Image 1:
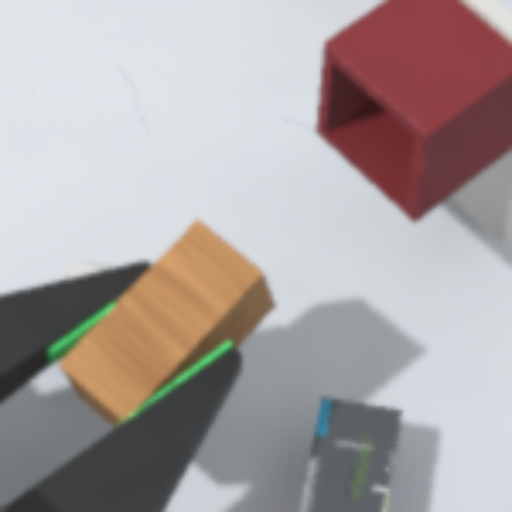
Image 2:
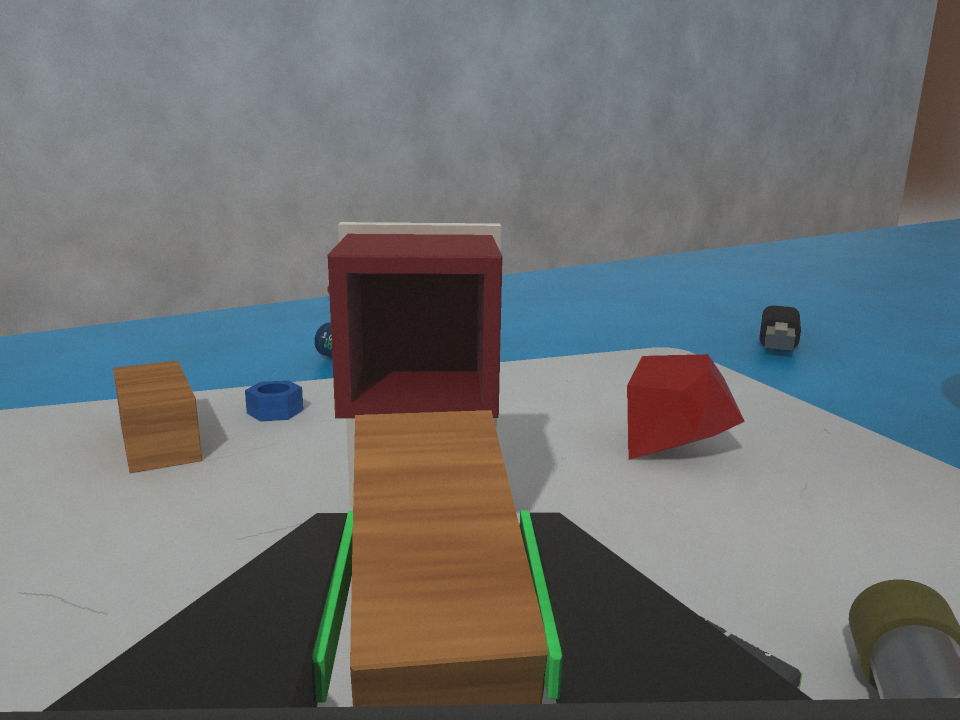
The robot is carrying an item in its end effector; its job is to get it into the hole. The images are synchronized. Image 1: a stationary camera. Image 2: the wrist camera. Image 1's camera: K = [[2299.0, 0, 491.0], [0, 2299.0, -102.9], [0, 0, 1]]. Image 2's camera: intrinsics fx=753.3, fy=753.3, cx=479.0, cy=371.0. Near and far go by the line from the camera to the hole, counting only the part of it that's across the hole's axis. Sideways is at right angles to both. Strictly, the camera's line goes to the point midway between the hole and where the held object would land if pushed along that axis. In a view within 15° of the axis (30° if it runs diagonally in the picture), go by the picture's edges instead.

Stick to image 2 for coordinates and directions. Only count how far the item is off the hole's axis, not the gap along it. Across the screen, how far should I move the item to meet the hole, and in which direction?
3.0 mm to the left

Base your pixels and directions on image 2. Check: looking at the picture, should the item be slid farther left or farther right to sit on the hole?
Farther left

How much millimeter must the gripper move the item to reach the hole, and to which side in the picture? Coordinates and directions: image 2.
3.0 mm to the left

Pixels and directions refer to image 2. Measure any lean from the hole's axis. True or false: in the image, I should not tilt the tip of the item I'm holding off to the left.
True

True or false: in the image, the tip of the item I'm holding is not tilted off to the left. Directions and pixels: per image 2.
False

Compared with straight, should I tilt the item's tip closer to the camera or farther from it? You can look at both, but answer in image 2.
Farther from the camera.

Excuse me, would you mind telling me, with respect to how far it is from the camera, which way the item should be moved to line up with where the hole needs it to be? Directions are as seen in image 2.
Nearer the camera

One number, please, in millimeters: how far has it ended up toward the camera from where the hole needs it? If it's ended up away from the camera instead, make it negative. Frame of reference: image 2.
-8.1 mm

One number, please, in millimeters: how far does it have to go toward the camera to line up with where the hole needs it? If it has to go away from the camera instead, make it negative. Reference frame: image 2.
+8.1 mm
